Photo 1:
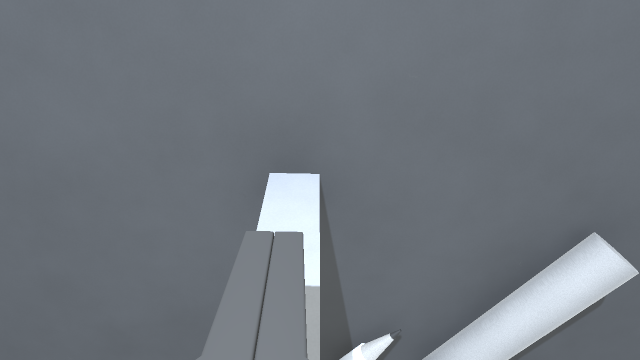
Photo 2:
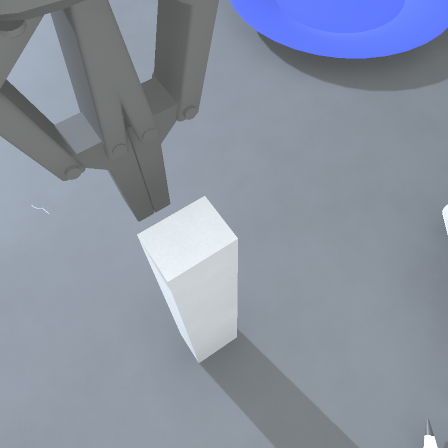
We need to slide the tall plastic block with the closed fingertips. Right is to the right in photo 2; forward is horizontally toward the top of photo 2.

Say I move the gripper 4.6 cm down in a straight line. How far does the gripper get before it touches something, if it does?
All the way
